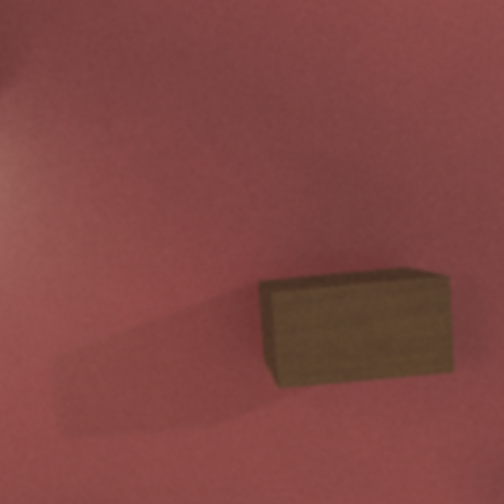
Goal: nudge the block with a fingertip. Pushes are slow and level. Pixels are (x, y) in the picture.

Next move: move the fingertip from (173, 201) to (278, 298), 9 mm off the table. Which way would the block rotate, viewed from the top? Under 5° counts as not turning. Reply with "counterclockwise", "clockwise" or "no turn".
counterclockwise
